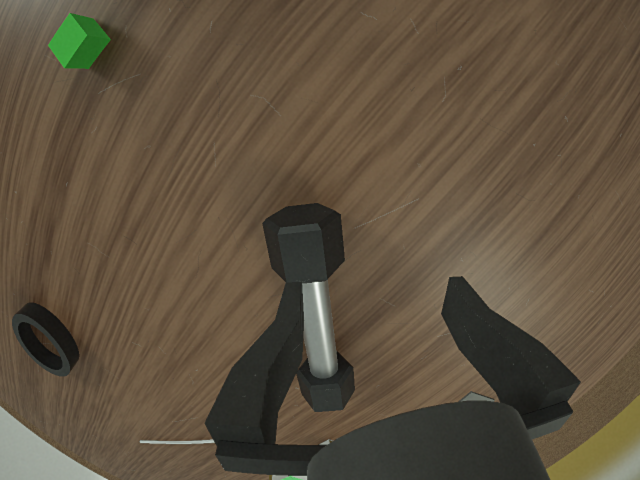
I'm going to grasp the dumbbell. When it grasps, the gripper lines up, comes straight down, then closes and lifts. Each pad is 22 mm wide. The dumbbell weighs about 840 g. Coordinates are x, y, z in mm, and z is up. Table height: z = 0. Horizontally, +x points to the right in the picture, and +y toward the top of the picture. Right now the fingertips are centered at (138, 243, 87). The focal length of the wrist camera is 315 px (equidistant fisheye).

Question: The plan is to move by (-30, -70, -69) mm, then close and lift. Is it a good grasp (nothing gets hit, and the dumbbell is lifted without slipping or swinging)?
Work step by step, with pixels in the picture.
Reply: Open fingertips: (270, 321) and (359, 319)
Their height above the table: 17 mm
Way in: clear.
The fingers overlap it by 16 mm from their tips.
Width at the pads: 25 mm
Once gripped, the pads press on it about 5° from head-on.
Weight: about 840 g
Center of mass: (317, 324), 1 mm horizontally from the middle of where it's gripped
The pads can hold that.
Answer: Yes.
